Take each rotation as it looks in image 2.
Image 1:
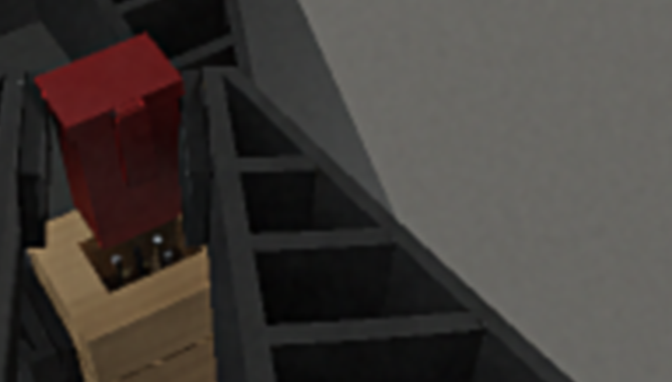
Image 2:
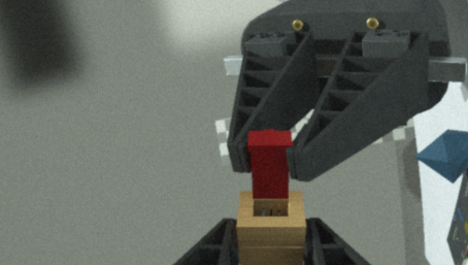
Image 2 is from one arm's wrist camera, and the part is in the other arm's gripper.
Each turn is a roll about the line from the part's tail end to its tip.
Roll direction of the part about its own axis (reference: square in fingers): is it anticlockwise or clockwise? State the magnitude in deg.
Anticlockwise, 24°
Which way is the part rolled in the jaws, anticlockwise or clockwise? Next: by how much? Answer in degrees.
Anticlockwise, 24°
